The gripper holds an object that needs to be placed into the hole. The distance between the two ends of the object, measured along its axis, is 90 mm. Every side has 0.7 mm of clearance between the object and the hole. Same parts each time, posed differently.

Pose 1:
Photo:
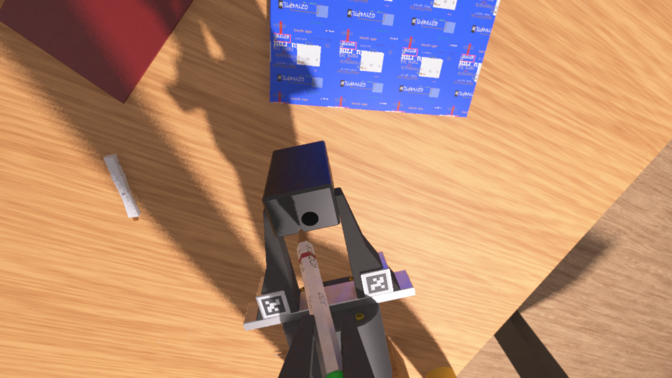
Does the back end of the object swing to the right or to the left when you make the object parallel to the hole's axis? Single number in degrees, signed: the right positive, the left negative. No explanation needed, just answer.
-8
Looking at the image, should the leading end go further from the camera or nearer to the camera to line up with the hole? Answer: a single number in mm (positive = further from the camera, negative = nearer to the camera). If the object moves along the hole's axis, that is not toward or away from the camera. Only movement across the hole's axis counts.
-4
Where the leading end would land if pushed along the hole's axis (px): (299, 225)
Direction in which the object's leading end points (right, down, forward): [-0.25, -0.49, 0.83]

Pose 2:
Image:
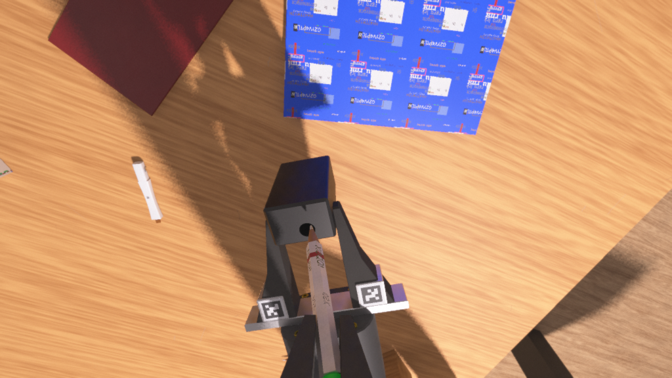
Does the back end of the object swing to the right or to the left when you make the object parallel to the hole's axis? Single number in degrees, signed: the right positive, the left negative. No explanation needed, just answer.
-8
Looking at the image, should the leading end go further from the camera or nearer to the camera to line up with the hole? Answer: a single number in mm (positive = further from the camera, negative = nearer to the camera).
7
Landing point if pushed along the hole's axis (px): (311, 219)
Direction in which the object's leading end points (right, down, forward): [-0.16, -0.49, 0.86]

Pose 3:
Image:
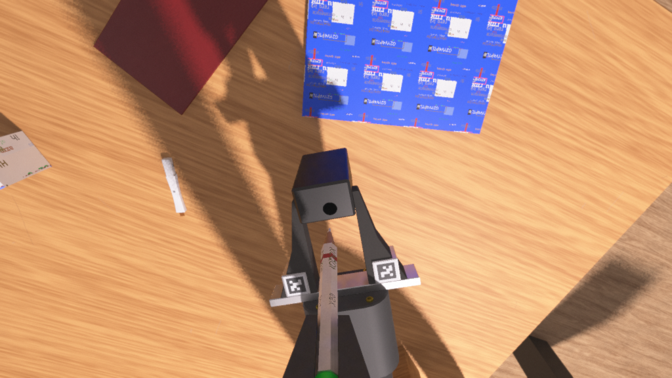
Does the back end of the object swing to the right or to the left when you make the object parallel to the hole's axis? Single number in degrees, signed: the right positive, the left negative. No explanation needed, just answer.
-1
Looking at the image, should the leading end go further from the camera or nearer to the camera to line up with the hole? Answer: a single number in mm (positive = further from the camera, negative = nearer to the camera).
4
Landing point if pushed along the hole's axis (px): (330, 203)
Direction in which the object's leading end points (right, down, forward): [-0.02, -0.46, 0.89]

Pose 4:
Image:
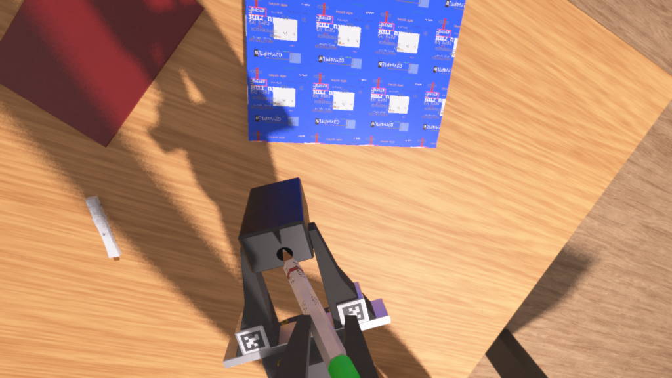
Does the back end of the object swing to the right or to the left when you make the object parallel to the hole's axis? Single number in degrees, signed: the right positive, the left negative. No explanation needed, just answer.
-12
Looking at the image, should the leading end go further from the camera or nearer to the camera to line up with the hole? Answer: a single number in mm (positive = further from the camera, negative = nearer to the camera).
5
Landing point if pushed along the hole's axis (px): (283, 246)
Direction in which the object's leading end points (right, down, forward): [-0.37, -0.27, 0.89]

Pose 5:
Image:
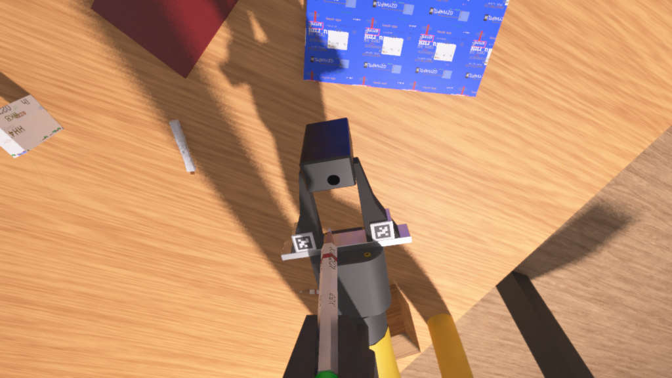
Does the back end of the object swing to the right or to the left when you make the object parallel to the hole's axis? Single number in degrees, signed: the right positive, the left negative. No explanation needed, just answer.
0
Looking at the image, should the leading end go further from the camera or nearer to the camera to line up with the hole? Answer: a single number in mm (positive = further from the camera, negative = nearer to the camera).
9
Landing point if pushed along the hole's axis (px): (330, 169)
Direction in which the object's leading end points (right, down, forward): [-0.02, -0.46, 0.89]

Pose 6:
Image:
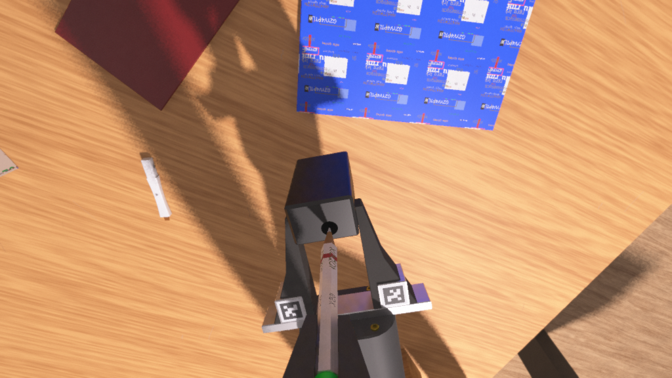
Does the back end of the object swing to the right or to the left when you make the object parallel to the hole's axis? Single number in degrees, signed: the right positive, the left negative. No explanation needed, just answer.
0
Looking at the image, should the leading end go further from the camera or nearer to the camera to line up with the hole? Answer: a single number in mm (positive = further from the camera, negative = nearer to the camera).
0
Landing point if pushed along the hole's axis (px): (329, 228)
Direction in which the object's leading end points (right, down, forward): [-0.02, -0.46, 0.89]
